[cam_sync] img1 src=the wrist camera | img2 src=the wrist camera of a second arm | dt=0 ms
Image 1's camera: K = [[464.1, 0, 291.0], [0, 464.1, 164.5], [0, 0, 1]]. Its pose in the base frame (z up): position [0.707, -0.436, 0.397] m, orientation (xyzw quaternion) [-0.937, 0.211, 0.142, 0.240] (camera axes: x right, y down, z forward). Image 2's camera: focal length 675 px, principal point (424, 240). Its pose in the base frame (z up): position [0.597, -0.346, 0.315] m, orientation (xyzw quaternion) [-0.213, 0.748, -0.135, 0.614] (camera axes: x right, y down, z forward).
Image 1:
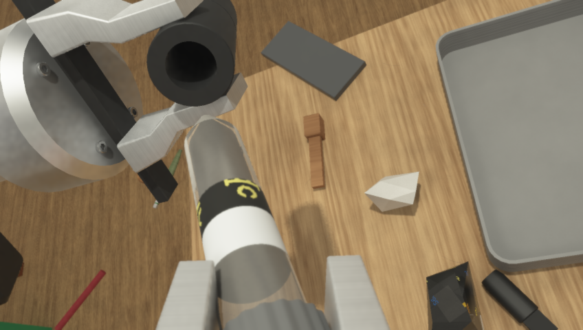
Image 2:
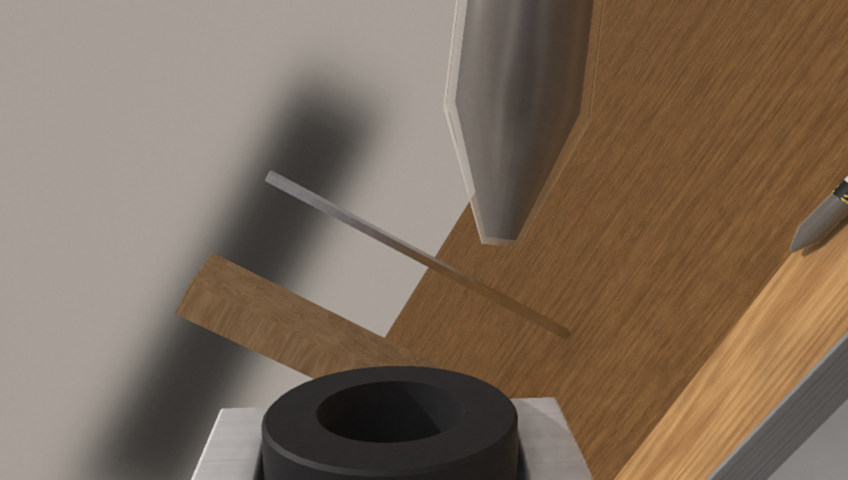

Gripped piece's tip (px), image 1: (206, 120)
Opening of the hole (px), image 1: (191, 66)
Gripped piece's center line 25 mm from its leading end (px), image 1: (219, 164)
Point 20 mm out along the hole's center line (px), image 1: (184, 88)
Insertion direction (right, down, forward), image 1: [-0.09, -0.50, 0.86]
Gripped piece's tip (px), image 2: (499, 245)
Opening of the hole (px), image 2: (390, 408)
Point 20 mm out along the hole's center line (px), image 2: (387, 231)
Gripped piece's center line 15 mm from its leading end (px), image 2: (516, 108)
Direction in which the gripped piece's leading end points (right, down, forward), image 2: [-0.12, 0.99, 0.01]
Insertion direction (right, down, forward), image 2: [0.01, 0.99, 0.17]
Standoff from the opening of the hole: 18.2 mm
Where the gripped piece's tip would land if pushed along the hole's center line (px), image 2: (498, 403)
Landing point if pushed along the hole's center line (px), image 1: (210, 98)
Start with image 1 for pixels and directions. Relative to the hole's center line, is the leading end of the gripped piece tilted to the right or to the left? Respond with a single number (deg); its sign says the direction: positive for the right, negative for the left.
-11.9
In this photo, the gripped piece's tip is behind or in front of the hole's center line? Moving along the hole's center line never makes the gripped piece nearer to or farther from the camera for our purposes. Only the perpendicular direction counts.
Behind
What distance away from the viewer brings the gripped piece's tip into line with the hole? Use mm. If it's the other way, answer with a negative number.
-9.0
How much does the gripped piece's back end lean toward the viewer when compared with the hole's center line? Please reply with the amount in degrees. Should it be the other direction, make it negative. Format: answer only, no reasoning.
-0.4
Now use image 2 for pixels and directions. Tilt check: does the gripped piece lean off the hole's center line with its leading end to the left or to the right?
Left
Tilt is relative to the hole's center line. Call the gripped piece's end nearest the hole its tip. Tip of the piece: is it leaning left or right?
Left.
